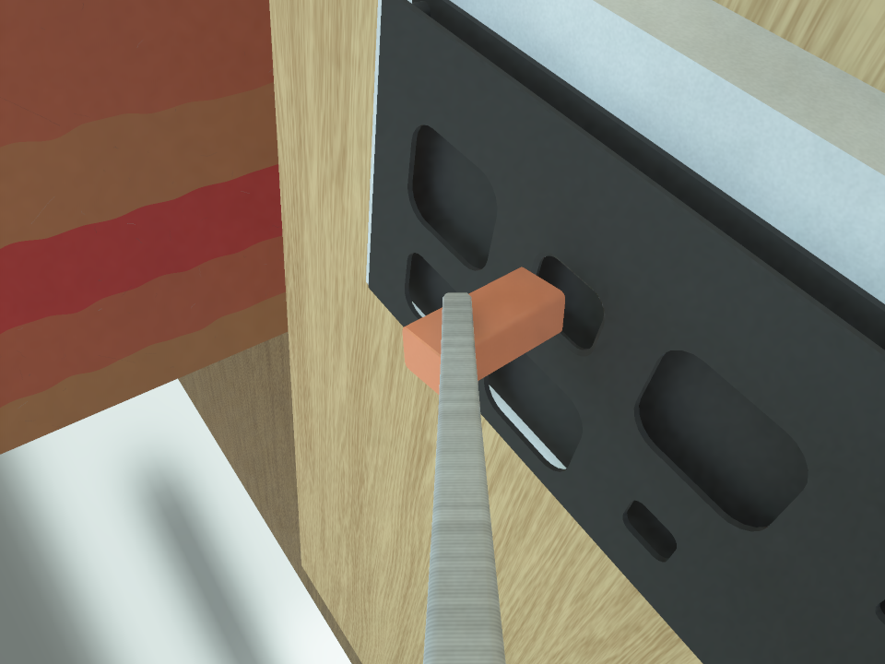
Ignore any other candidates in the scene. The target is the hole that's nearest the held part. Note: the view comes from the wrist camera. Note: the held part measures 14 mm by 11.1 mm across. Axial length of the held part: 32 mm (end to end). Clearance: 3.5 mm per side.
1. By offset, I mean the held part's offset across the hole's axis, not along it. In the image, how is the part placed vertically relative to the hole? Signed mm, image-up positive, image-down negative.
+3.3 mm
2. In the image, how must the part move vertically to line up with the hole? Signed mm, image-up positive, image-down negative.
-3.3 mm
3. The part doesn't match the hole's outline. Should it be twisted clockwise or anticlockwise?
clockwise
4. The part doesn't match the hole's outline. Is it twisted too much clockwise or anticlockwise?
anticlockwise
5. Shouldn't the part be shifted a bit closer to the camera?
No
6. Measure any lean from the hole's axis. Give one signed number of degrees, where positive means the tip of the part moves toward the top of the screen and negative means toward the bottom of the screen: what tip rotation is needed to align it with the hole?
-2.1
